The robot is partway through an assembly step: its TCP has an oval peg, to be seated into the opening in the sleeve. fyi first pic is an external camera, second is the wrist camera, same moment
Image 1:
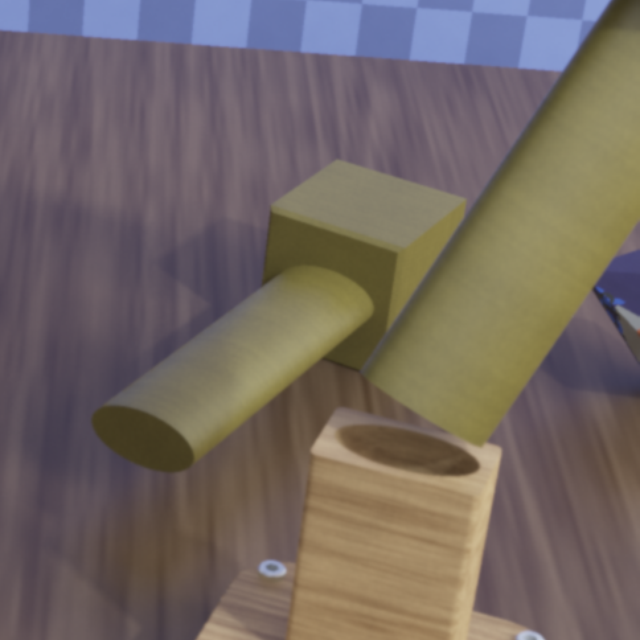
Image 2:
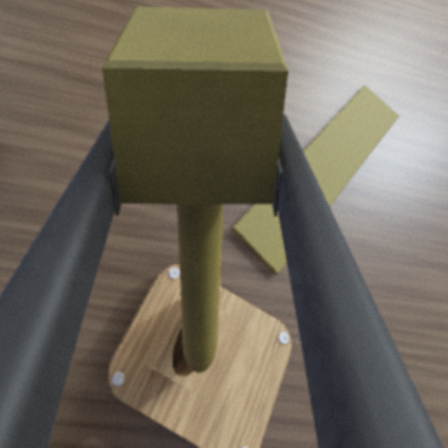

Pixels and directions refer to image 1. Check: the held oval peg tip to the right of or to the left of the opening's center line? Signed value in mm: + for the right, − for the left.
1

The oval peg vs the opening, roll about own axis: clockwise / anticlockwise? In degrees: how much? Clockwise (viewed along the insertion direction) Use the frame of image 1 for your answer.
23° anticlockwise

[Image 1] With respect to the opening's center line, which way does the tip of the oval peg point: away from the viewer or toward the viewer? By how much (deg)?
22° toward

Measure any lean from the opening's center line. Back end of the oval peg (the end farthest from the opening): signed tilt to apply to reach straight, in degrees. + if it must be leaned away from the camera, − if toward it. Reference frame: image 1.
-22°

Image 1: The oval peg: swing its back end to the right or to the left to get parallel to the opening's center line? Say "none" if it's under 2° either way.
Left

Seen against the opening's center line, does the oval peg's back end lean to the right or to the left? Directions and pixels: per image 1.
Right
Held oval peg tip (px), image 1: [421, 409]
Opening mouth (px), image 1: [406, 450]
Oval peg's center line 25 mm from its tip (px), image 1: [516, 271]
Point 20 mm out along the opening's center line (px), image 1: [425, 334]
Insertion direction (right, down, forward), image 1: [-0.07, 0.87, 0.49]
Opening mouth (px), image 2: [194, 340]
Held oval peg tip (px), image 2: [200, 336]
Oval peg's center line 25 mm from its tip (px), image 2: [200, 289]
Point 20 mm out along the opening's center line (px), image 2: [207, 341]
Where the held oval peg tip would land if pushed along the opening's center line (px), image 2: [195, 336]
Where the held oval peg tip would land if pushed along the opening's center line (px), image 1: [414, 452]

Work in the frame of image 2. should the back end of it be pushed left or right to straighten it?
right

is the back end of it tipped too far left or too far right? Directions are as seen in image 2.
left
